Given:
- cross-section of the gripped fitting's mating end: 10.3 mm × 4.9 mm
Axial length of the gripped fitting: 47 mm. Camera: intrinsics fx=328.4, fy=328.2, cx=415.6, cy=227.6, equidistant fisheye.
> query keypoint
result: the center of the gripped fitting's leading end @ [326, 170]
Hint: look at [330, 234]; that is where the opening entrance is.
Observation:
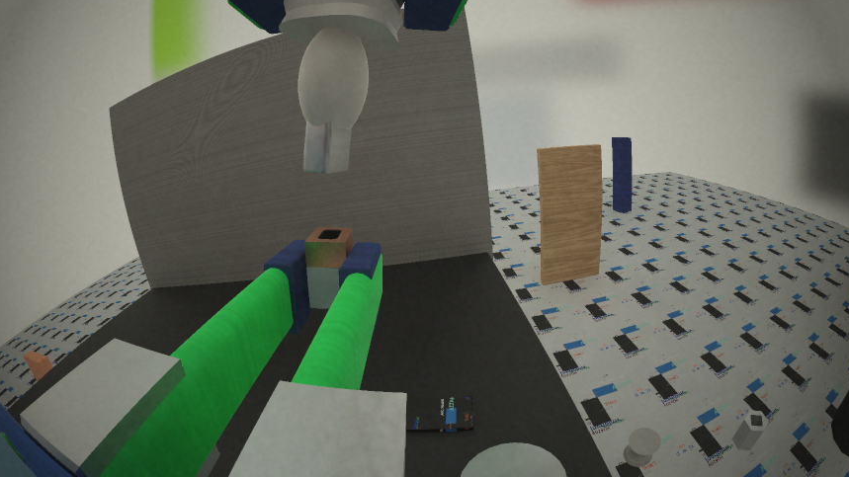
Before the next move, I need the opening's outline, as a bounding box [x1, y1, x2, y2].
[317, 229, 341, 239]
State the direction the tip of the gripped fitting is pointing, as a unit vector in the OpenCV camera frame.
[-0.11, 0.96, 0.24]
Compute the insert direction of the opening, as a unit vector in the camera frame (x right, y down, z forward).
[-0.03, 0.97, 0.25]
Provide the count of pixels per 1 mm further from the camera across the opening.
0.8
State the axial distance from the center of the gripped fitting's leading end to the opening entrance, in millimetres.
25.7
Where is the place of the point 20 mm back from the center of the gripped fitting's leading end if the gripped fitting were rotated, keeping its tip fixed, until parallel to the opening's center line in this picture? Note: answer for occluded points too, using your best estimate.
[329, 59]
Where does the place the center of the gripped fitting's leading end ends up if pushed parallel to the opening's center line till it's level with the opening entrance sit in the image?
[331, 303]
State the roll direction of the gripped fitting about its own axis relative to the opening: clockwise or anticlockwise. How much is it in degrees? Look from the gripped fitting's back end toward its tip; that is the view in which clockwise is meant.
14° clockwise
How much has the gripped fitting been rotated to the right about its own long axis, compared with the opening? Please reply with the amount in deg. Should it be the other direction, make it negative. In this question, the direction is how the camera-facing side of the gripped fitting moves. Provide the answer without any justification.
-14
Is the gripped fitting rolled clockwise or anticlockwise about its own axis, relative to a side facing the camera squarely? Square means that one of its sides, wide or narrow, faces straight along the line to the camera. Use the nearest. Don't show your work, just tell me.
Clockwise
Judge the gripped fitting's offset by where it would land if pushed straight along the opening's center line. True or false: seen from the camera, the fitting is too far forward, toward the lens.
True
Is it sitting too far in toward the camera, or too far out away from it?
Too far in toward the camera
